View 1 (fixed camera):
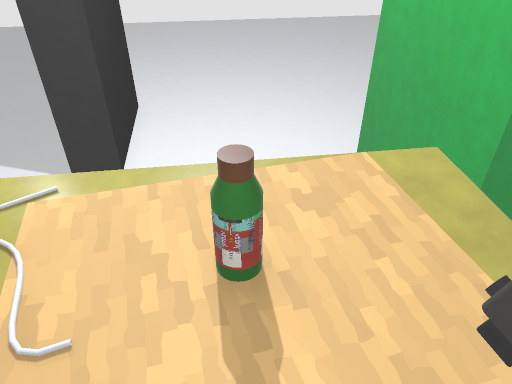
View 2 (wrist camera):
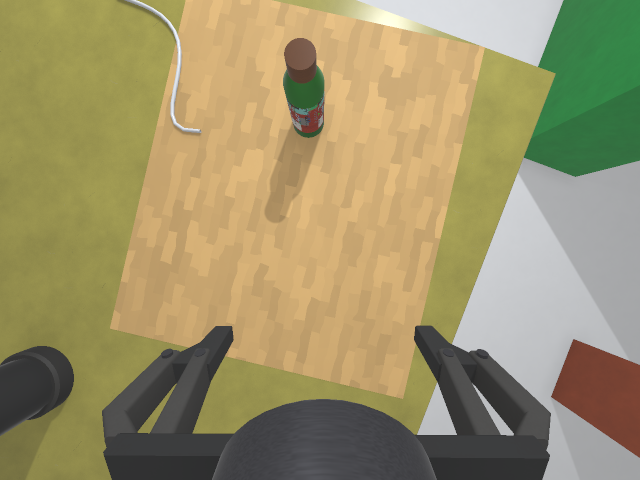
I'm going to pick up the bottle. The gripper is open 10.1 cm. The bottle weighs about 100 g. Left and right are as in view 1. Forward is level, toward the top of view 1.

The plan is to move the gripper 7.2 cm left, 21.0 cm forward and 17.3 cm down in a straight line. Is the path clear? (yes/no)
no
